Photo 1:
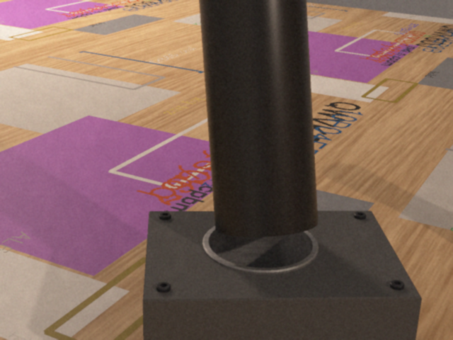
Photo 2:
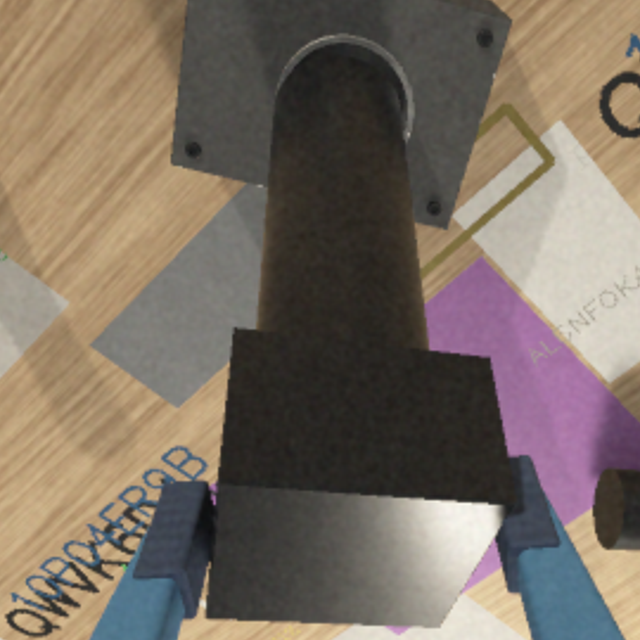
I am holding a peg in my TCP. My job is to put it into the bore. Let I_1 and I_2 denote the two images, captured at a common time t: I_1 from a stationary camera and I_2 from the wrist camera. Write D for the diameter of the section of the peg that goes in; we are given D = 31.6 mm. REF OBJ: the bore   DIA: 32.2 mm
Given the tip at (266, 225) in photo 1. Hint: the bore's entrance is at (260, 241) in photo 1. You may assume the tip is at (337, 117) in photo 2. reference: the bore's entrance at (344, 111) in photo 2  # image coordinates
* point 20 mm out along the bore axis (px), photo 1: (263, 182)
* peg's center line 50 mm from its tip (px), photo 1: (256, 60)
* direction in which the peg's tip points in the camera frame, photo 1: [0.07, 0.99, 0.13]
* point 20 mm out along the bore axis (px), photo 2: (344, 133)
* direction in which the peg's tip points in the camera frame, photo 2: [-0.06, -0.76, 0.64]
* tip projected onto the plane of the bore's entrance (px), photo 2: (338, 111)
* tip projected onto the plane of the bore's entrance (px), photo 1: (265, 241)

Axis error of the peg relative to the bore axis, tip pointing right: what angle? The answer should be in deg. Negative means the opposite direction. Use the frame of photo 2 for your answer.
-1

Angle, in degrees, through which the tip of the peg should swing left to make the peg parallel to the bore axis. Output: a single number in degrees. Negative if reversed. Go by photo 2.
-1

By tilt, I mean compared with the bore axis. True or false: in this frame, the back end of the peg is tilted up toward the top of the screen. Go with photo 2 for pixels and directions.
False

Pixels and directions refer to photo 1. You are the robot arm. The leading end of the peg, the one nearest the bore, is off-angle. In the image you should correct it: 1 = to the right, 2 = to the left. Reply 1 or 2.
2
